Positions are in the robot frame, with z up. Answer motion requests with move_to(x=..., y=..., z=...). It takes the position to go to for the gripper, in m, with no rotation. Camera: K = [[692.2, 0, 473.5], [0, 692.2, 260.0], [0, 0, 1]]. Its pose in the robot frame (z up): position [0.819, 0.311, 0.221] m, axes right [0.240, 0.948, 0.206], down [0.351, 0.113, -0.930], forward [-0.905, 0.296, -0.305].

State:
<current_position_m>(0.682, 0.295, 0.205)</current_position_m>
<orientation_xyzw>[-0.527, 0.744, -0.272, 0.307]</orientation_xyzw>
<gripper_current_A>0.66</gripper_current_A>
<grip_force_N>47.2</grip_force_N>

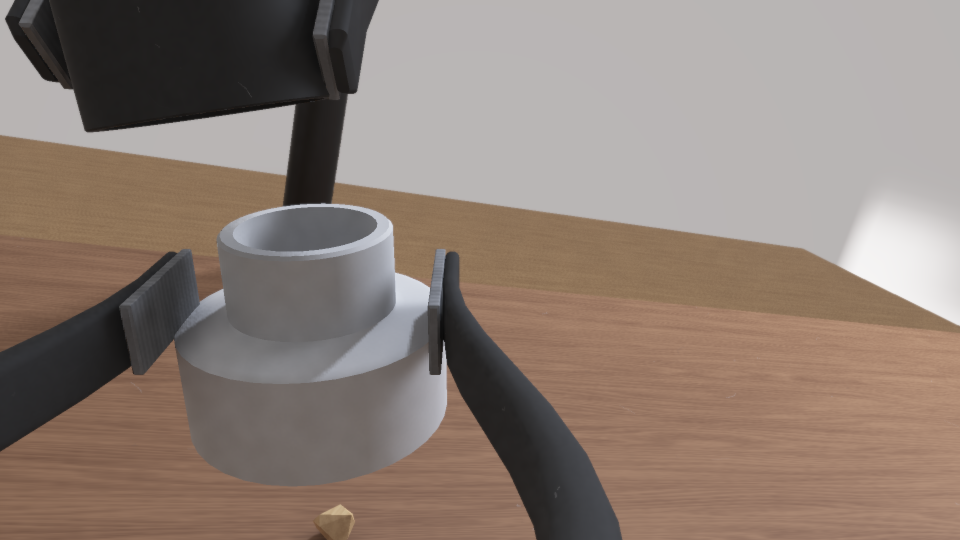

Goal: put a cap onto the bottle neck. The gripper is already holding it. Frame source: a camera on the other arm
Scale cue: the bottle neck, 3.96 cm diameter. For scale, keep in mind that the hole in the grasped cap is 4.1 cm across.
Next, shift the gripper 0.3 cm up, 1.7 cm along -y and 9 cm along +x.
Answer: move_to(x=0.772, y=0.278, z=0.208)
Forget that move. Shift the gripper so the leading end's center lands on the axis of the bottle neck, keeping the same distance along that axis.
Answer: move_to(x=0.668, y=0.309, z=0.208)
